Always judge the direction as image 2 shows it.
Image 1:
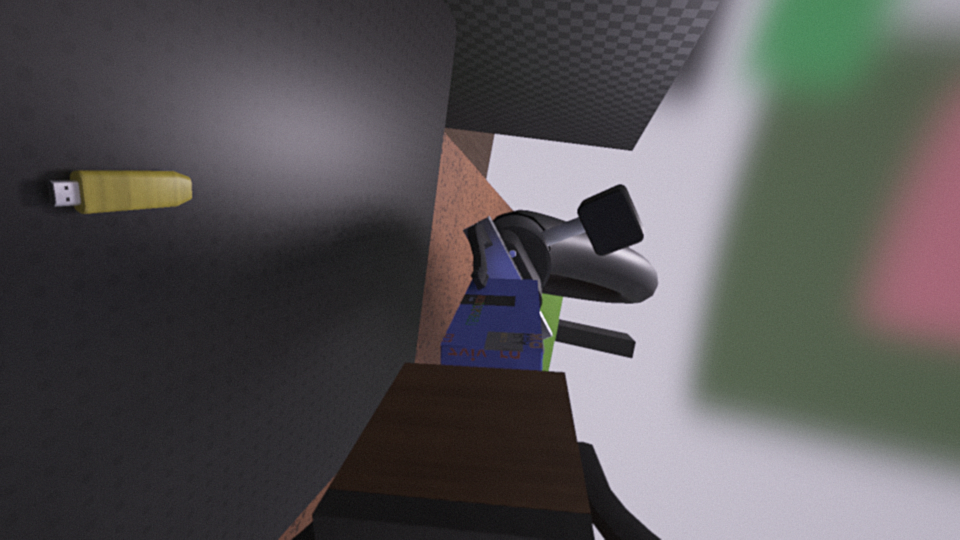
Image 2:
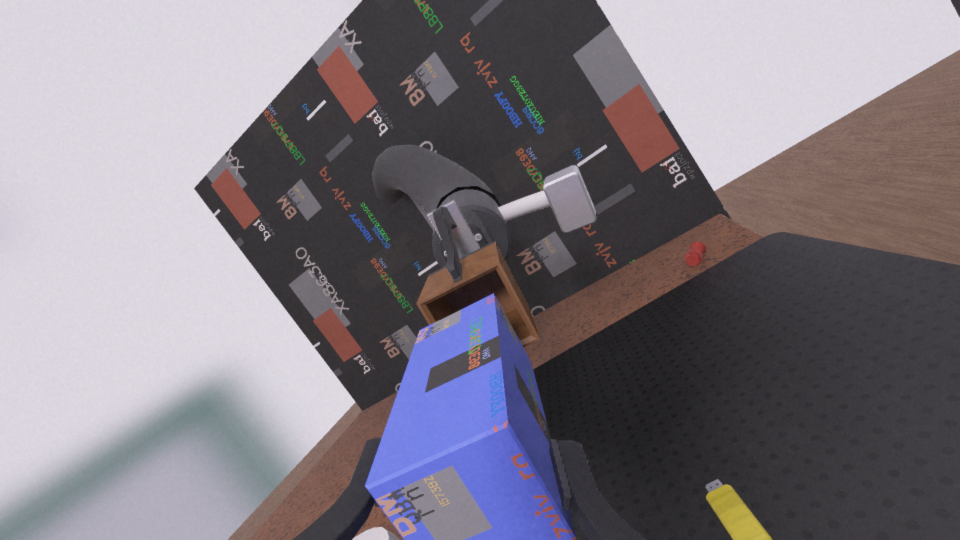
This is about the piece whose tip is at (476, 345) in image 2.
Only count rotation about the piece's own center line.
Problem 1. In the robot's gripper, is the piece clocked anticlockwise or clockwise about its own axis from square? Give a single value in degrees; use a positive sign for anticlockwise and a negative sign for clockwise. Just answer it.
28.8
